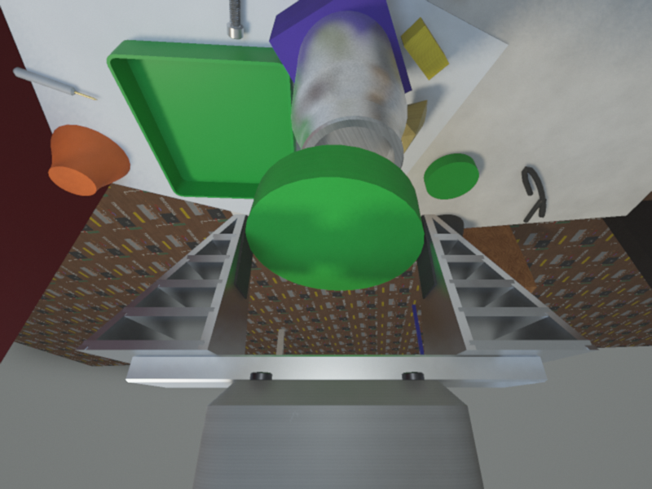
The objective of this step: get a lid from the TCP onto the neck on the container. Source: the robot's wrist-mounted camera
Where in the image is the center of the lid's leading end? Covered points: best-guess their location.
(335, 214)
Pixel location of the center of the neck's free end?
(351, 164)
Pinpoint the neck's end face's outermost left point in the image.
(302, 167)
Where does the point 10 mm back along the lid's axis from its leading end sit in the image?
(334, 235)
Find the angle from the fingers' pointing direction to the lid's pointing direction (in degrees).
10
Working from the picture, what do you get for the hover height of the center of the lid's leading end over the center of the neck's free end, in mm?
46.6
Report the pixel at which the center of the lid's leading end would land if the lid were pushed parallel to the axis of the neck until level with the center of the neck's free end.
(334, 135)
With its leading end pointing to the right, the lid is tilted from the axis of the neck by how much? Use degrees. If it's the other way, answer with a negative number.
3
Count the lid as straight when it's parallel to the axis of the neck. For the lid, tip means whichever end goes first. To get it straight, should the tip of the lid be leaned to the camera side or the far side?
Lean it 4° to the camera side.
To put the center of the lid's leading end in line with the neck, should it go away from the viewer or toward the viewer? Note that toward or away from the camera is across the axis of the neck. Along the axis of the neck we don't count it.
away
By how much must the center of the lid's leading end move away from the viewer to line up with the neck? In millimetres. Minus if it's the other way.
17.2
